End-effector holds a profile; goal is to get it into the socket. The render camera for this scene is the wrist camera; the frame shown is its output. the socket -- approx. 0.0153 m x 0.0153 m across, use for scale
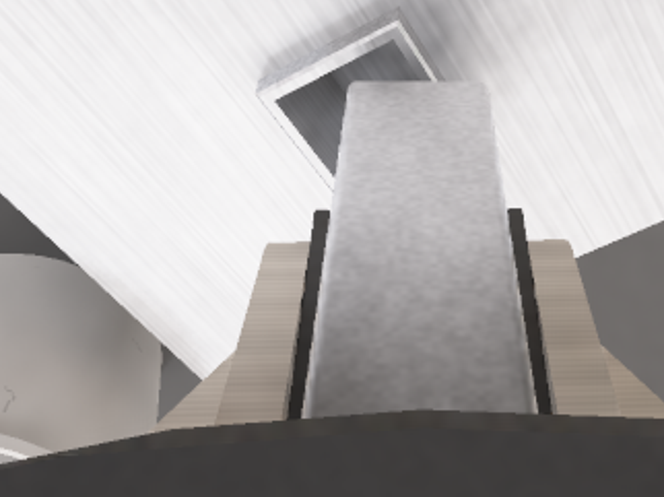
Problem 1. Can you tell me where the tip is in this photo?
x=419, y=144

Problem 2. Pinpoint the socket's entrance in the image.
x=370, y=122

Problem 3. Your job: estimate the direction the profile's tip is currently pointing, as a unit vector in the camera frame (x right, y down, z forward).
[-0.06, -0.55, 0.84]

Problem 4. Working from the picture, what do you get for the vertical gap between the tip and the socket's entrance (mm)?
4.5

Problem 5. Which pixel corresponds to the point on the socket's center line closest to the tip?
x=368, y=144

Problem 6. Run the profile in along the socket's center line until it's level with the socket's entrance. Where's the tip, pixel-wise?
x=418, y=123

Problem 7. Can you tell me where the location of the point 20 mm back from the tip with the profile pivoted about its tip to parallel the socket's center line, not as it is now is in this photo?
x=420, y=262

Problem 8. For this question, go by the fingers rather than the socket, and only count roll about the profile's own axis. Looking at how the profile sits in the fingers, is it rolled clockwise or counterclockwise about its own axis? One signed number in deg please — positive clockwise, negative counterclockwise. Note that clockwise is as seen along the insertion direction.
0.0

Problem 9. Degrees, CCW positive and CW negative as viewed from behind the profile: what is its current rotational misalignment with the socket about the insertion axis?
-29.6°

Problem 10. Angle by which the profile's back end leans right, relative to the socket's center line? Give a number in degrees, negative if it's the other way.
-0.3

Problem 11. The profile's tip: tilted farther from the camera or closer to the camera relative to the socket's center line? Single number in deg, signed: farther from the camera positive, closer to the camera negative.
5.9

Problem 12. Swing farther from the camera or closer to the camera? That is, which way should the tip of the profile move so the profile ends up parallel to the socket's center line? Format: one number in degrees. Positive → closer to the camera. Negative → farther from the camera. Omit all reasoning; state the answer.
5.9
